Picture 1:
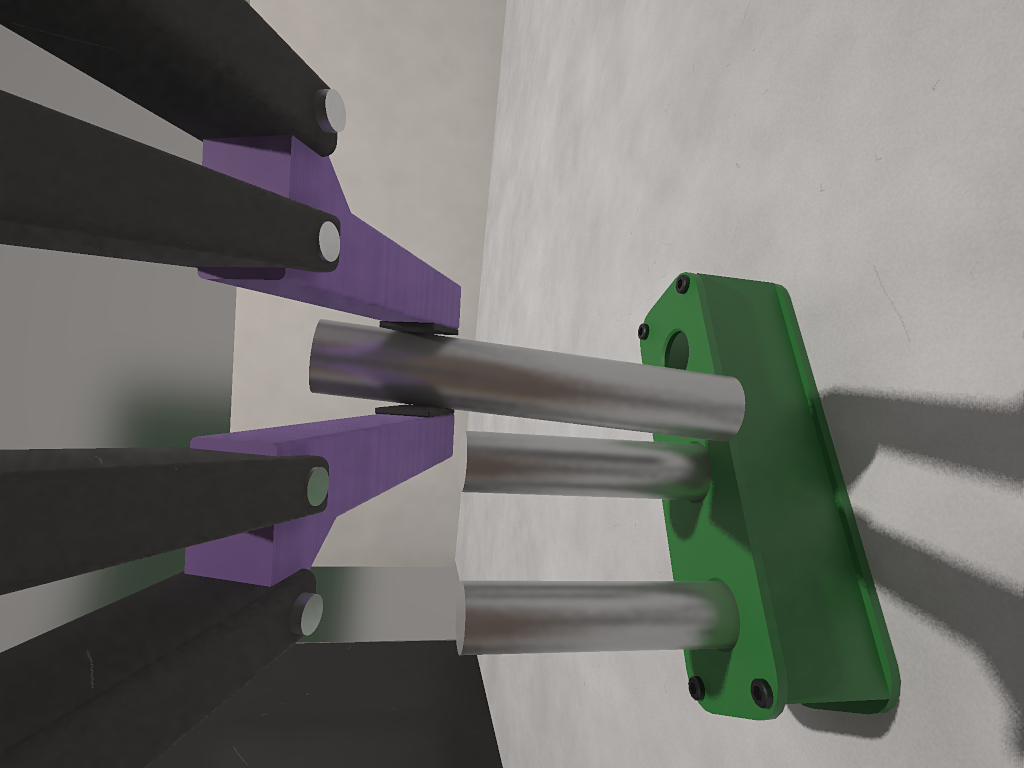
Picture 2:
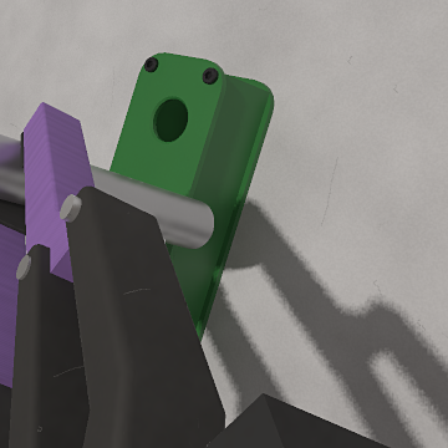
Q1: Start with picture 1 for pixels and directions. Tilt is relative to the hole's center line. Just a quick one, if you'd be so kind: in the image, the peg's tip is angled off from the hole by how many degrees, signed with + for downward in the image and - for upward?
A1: +3°
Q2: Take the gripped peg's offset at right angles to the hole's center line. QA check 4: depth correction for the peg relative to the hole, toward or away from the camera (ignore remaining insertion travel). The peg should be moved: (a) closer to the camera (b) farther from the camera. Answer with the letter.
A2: b
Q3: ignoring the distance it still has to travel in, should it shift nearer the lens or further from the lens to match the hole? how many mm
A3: further from the lens, 39.3 mm
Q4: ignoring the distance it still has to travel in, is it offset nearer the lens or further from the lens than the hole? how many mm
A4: nearer the lens, 39.3 mm
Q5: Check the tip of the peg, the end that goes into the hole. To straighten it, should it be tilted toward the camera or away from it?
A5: Away from it
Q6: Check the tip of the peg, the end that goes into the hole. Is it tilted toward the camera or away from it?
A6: Toward the camera
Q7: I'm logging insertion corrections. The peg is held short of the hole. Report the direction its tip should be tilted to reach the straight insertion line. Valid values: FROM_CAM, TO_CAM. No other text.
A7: FROM_CAM
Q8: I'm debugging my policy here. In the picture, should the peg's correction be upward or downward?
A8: Upward
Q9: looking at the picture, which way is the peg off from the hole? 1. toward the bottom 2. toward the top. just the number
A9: 1
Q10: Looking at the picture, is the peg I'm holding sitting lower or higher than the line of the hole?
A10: lower
